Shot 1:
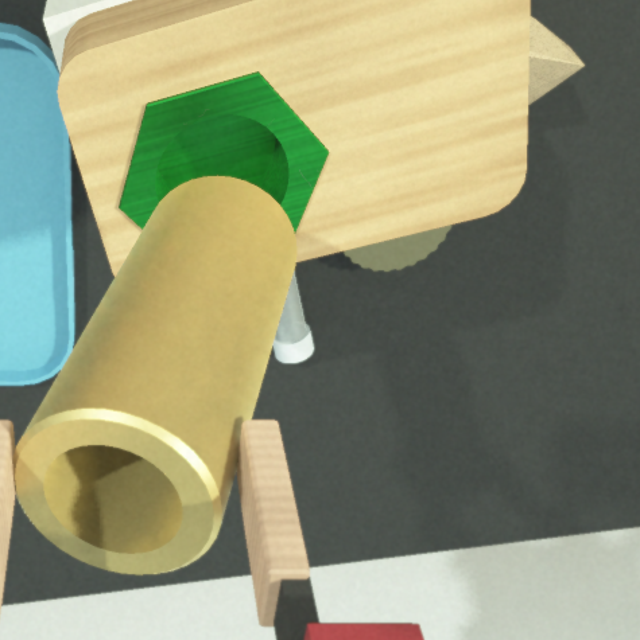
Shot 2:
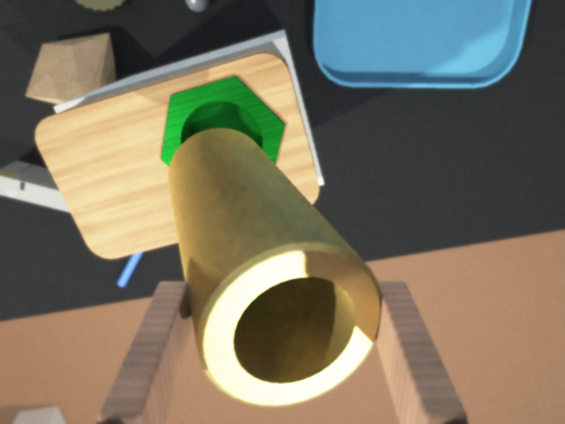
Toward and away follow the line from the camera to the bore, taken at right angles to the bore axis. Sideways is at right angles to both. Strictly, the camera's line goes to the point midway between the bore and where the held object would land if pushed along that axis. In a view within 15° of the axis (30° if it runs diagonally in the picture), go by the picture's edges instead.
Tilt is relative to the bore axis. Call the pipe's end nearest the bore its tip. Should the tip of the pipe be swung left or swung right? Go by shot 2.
It should be swung right.
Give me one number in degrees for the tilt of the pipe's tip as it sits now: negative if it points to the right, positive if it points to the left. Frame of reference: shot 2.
+14.7°
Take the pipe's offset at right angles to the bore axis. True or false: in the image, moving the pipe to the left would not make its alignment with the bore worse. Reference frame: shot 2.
True
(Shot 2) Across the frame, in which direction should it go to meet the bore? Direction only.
left
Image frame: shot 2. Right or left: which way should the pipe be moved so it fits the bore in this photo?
left
